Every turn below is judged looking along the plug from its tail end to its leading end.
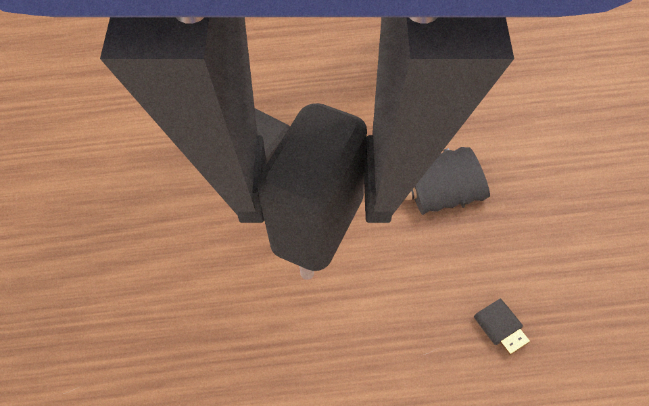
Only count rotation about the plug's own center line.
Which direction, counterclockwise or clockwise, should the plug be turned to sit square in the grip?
Counterclockwise
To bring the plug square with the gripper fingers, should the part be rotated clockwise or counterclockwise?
Counterclockwise
